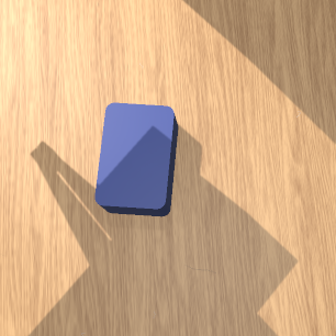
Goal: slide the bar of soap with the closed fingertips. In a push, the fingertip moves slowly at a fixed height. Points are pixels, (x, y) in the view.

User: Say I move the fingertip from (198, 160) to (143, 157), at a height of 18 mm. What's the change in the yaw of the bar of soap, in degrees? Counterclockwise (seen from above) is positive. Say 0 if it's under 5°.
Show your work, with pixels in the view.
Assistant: In the view, it goes mostly left.
The center of mass is at (138, 160).
The push's line passes through the center of mass.
Pushing left, through the center of mass, slides it with almost no turn.
Answer: 0
